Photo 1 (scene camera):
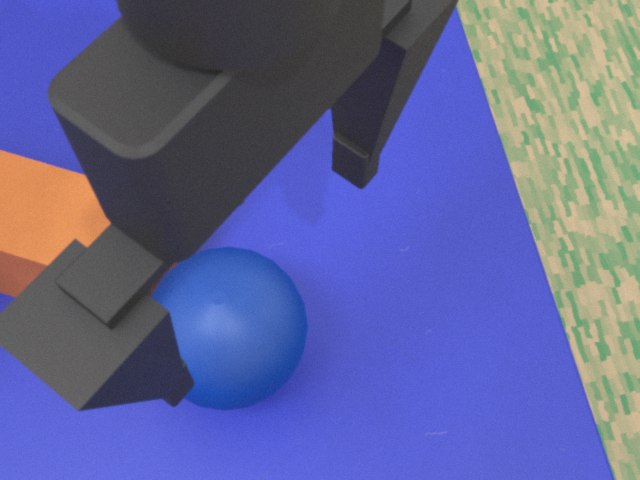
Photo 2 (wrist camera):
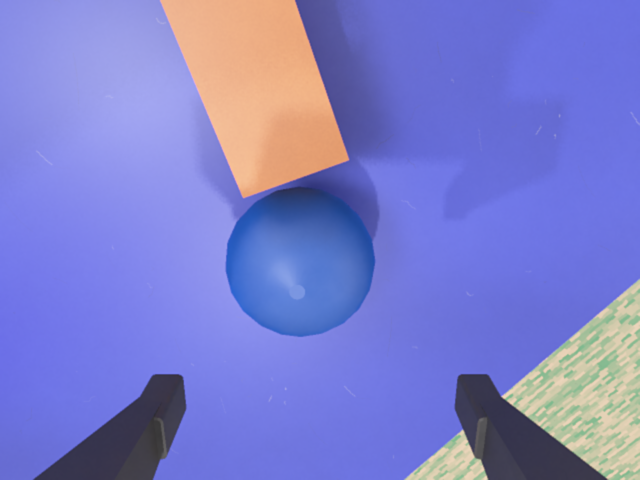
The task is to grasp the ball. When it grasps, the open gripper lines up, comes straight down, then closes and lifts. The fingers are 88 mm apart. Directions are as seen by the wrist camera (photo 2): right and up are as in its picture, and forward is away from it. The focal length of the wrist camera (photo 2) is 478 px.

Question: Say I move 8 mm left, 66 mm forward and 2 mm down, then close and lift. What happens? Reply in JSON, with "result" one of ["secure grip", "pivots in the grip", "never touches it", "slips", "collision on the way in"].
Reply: {"result": "never touches it"}

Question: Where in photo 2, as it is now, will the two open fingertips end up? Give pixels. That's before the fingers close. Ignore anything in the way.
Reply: [209, 351] and [398, 351]

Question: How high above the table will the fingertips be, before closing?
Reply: 42 mm
